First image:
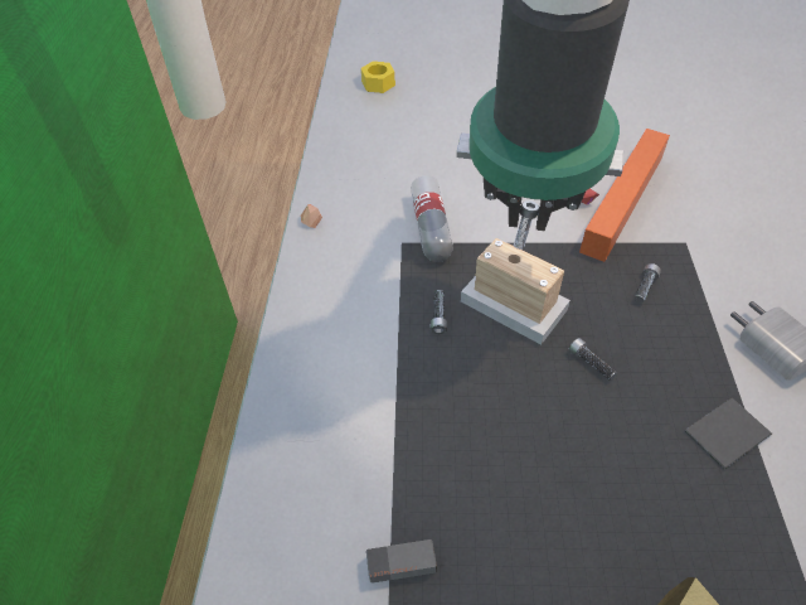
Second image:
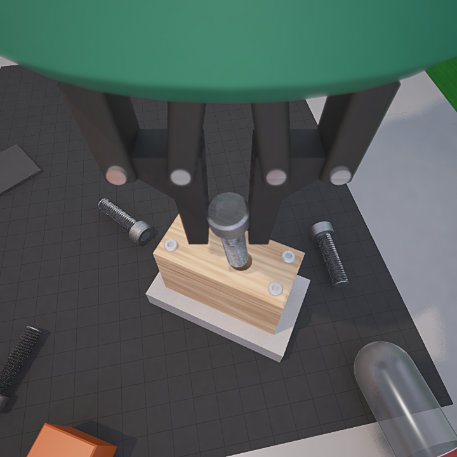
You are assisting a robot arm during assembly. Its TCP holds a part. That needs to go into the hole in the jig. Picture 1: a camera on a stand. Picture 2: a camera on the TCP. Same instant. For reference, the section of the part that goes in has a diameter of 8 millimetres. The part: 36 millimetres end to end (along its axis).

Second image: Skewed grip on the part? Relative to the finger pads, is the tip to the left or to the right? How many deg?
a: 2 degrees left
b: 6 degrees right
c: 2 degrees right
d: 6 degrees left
b

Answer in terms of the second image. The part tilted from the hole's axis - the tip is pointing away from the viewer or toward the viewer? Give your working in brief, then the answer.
Tip at (237, 257)
30 mm back along its center line: (229, 219)
If it were straight, that would be at (239, 210)
The difference has a component of 8.7 px toward the viewer
At about 2.77 px/mm, that's 8.7 / 2.77 = 3.1 mm
Its upper end leans asin(3.1 / 30) = 6° that way, so its tip points away from the viewer
=> Away

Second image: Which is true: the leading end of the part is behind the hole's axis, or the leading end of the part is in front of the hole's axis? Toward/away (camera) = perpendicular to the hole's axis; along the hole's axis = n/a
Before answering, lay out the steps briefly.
The second image: tip at (237, 257), hole at (240, 260)
The first image: tip at (518, 245), hole at (514, 259)
Let g be the gap along the axis, d the offset away from the second image's camera, and s the offset to the right in the second image
s ≈ -1.3 mm
In the second image it looks 0.9 mm out along the axis: 0.46 g + 0.89 d + 0.01 s = 0.9
In the first image it looks 9.6 mm out along the axis: 0.7 g - 0.72 d + 0.05 s = 9.6
Solving: g = 9.7 mm, d = -4.0 mm
=> In front

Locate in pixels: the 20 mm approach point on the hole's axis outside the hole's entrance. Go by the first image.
(517, 239)

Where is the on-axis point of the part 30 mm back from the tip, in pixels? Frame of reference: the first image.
(528, 212)

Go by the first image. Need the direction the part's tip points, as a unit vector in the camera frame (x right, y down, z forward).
[-0.10, 0.69, 0.71]

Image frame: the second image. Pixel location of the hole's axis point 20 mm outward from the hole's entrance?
(242, 234)

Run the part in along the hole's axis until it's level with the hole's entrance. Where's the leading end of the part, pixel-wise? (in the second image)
(237, 269)

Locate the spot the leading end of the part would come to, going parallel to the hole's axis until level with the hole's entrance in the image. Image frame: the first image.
(517, 255)

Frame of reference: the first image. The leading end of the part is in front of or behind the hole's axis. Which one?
Behind

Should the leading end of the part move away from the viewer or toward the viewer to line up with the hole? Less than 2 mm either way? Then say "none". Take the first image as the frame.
Toward
